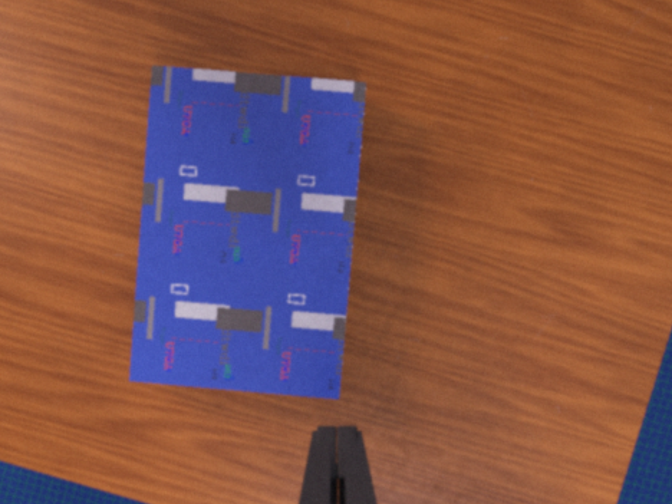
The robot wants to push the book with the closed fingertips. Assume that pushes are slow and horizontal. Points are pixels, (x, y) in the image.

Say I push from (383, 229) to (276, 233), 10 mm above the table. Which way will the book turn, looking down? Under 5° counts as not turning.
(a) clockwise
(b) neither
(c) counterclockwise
b
